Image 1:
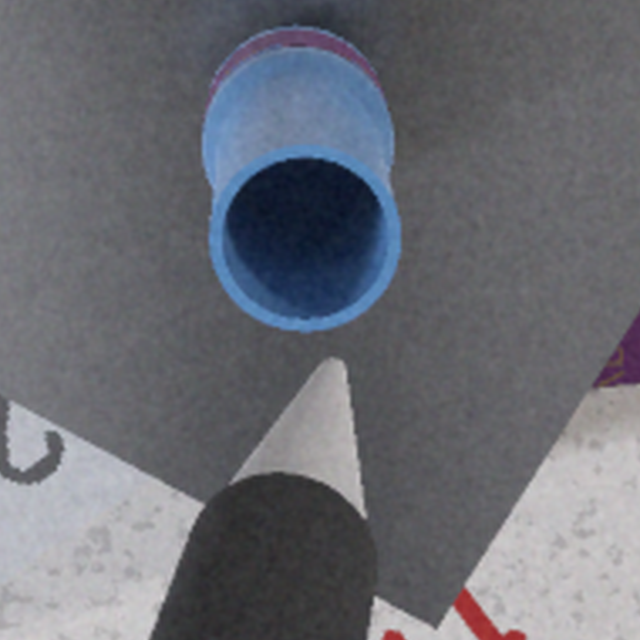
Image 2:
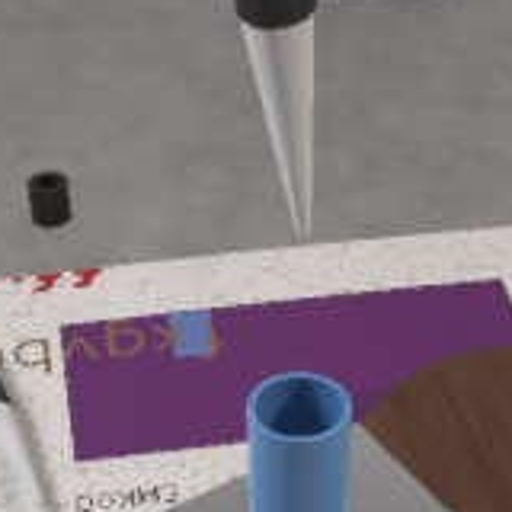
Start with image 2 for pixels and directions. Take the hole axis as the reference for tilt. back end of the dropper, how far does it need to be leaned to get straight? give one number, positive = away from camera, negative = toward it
-2.2°
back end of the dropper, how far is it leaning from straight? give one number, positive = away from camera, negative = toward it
+2.2°
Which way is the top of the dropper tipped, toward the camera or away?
away
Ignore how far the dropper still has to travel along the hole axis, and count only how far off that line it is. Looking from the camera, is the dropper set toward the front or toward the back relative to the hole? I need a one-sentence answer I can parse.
It is set toward the front.
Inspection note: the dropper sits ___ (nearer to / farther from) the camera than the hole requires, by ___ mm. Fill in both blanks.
Nearer to, 2.1 mm
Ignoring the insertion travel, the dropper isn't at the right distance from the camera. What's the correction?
Move it farther from the camera.
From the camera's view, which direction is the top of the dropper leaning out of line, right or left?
Left
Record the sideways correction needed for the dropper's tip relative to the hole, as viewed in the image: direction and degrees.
Left, 5.8°
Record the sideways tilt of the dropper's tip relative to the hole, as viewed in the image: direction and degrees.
Right, 5.8°
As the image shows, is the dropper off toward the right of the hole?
Yes
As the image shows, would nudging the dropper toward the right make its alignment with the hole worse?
Yes
